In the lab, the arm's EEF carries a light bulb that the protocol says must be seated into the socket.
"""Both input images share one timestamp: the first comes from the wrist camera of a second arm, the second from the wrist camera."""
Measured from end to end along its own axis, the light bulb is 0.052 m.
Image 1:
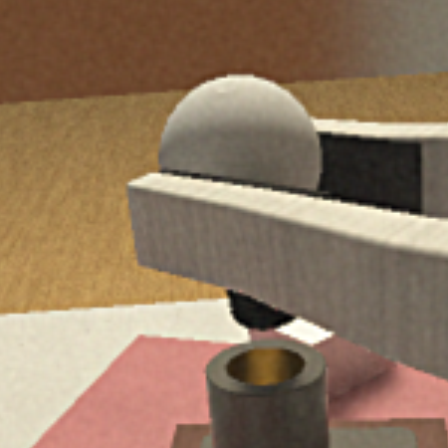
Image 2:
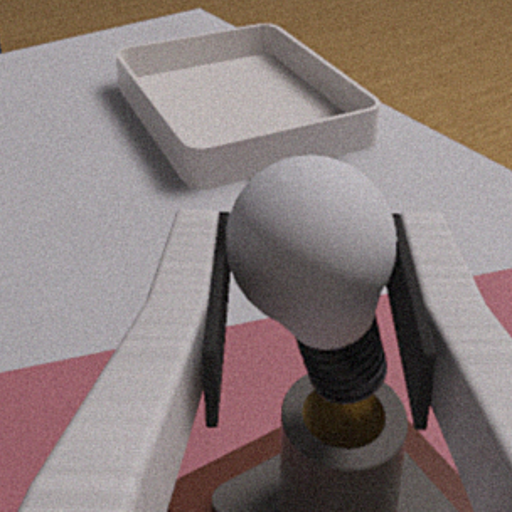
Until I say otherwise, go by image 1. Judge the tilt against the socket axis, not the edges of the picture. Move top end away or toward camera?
away

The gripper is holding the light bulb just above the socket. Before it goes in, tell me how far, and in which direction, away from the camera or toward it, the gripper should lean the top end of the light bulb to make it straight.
13.7 degrees, away from the camera

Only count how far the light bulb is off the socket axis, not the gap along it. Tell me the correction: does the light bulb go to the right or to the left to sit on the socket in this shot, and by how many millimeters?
To the left, 1.7 millimeters

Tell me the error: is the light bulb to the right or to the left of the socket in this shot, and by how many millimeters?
To the right, 1.7 millimeters

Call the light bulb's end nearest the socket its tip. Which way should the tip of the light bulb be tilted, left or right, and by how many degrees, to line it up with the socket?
Left, 5.7 degrees

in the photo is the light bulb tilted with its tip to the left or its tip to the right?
right

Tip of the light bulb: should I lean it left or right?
Left.

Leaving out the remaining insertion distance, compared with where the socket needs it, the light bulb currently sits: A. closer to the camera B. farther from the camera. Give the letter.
A
